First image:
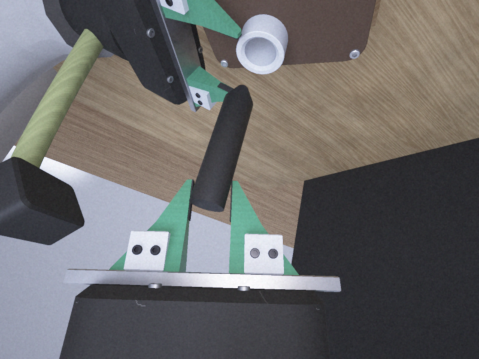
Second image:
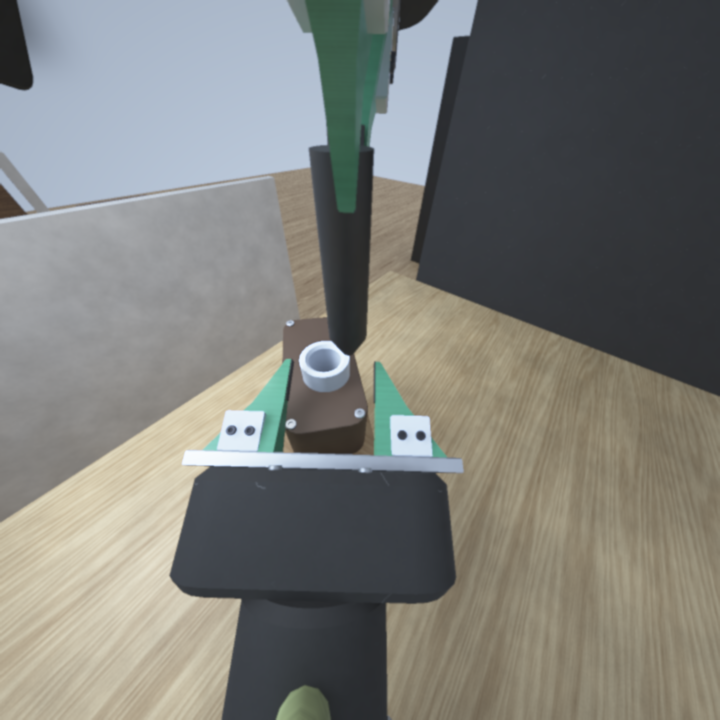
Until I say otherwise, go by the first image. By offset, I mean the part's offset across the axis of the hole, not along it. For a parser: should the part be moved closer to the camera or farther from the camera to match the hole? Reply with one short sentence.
It should be moved closer to the camera.
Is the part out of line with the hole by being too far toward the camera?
No
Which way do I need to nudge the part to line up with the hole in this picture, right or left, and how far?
Right, 3.9 mm
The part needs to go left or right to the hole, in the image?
Right
